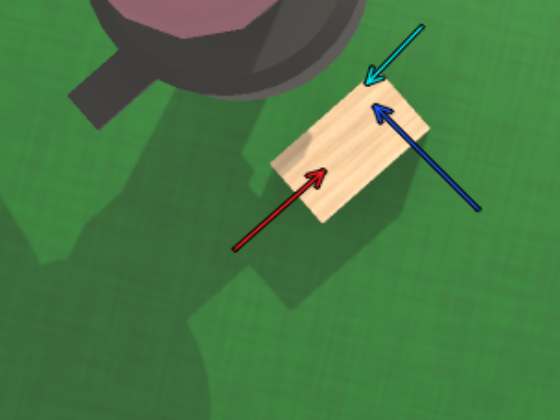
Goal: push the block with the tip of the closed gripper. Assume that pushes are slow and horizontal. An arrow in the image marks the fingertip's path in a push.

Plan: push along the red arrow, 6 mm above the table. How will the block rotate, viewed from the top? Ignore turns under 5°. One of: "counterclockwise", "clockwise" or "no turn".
no turn
